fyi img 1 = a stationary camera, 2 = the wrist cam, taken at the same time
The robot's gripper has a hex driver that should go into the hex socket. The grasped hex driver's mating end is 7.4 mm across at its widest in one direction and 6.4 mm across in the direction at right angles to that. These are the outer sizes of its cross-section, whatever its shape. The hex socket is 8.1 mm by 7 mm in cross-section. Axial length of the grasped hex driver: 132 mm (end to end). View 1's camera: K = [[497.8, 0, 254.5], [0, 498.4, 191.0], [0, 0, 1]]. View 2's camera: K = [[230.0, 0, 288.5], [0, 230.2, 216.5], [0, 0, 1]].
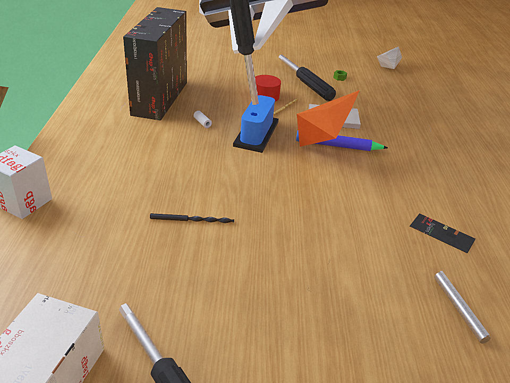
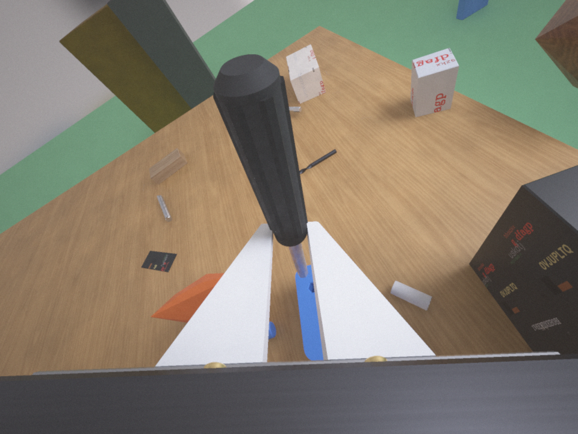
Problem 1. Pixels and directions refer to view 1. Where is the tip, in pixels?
(255, 103)

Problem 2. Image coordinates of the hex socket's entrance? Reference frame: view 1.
(254, 113)

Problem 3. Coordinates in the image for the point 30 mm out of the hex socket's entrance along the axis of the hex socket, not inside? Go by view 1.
(256, 88)

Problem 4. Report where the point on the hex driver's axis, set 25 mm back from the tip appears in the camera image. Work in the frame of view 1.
(251, 81)

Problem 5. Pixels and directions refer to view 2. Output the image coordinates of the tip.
(303, 273)

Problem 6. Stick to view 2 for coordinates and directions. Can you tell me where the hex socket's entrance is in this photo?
(313, 287)

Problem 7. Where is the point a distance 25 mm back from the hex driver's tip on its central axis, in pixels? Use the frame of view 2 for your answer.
(298, 258)

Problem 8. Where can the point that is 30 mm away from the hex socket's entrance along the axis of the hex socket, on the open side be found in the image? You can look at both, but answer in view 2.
(299, 274)

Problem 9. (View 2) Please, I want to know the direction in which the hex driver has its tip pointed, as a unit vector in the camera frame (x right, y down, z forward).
[0.16, 0.56, 0.81]

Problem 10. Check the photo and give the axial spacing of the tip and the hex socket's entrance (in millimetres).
15

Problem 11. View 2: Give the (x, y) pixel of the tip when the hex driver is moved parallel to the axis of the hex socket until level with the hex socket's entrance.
(309, 279)

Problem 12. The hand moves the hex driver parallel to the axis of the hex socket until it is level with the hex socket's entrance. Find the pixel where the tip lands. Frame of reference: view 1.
(254, 116)

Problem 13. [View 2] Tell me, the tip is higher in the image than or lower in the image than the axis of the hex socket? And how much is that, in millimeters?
6 mm higher

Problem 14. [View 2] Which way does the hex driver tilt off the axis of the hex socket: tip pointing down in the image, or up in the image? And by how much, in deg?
2 deg down

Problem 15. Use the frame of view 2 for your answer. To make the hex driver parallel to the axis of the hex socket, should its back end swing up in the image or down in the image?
Down

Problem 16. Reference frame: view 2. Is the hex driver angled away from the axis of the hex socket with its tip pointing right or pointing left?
Left

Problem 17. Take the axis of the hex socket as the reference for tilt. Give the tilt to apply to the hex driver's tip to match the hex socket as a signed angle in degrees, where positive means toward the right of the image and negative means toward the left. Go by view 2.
+13°

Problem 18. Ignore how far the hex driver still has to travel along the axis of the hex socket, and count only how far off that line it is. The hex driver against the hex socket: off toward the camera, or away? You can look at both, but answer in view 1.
toward the camera
